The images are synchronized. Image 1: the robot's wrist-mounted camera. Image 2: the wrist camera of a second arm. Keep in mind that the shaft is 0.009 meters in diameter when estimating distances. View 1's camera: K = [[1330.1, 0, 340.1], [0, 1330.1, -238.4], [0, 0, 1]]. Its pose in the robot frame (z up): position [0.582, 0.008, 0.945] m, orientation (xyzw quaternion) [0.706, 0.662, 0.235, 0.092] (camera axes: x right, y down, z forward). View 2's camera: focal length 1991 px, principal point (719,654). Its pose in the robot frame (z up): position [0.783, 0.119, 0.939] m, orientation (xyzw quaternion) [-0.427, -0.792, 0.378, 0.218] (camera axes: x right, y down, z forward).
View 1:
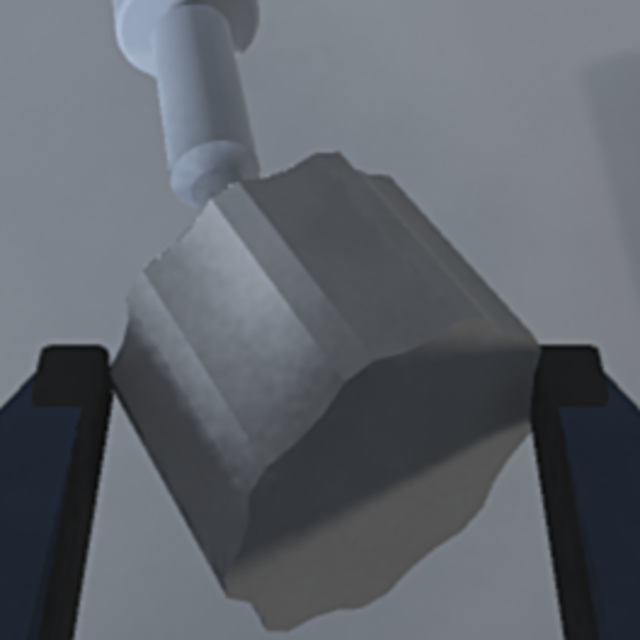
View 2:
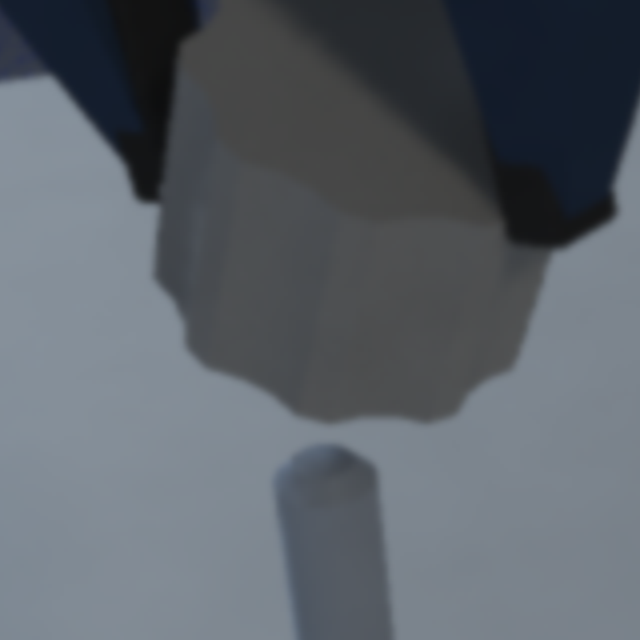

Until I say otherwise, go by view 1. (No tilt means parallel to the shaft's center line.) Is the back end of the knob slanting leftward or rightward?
It slants rightward.
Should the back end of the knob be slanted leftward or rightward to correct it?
It should be slanted leftward.
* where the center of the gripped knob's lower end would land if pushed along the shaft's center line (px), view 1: (238,168)
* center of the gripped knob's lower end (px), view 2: (343,295)
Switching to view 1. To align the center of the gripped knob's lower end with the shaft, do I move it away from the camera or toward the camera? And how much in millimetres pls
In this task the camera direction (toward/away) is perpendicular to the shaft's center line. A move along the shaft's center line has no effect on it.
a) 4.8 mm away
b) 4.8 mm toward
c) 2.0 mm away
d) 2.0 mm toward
c
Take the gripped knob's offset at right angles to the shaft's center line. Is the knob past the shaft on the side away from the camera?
No
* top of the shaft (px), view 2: (323,460)
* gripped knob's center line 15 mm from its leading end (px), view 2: (376,149)
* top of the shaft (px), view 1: (218,188)
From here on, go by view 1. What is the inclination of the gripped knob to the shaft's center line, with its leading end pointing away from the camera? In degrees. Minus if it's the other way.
-3
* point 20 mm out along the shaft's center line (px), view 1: (248,356)
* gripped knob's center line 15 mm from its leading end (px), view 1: (356,421)
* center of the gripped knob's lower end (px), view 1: (263,291)
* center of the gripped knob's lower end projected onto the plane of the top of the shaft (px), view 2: (359,457)
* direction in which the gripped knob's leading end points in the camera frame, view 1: [-0.54, -0.39, 0.74]
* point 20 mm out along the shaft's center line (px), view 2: (298,247)
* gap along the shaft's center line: 15.4 mm
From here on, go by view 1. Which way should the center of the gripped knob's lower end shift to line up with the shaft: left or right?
left
